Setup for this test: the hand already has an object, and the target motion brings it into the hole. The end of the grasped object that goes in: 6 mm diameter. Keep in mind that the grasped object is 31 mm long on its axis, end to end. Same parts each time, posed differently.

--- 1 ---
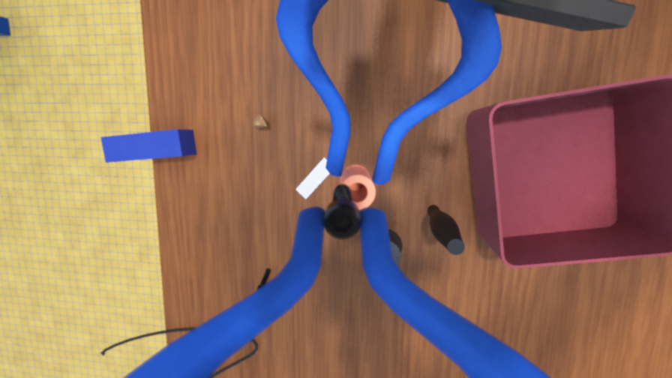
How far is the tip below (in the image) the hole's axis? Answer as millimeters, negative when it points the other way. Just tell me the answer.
-0.7
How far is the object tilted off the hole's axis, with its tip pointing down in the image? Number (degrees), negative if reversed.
0

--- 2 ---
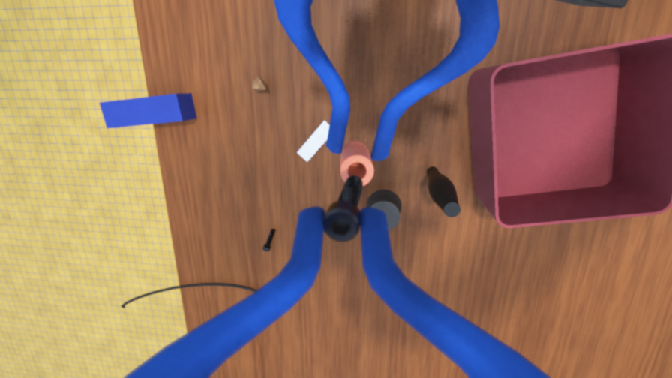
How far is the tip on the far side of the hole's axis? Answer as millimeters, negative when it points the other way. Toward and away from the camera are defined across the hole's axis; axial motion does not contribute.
+0.1

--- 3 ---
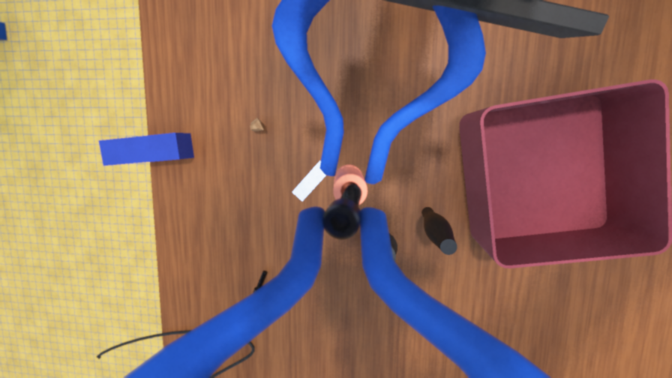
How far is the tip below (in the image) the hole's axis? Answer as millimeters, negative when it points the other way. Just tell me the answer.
-1.4
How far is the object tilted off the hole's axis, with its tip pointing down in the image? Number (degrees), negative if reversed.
-1

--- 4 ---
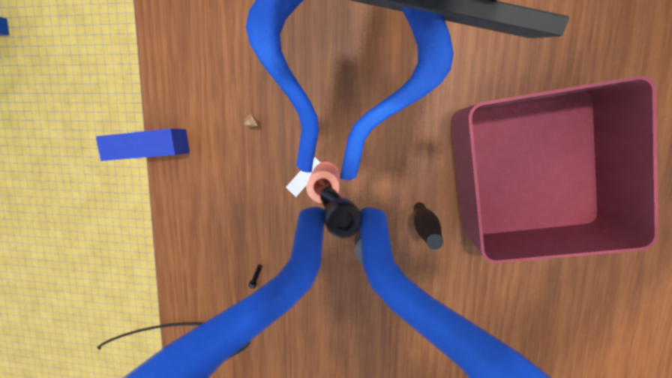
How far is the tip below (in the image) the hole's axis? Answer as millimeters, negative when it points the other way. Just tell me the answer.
-0.1
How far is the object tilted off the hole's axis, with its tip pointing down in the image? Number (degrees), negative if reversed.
+3

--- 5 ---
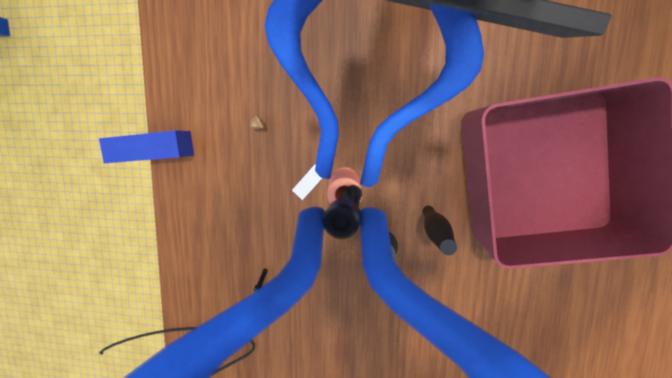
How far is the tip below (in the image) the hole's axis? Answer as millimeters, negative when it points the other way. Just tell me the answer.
-2.1
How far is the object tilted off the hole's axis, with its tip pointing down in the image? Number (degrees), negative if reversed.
0
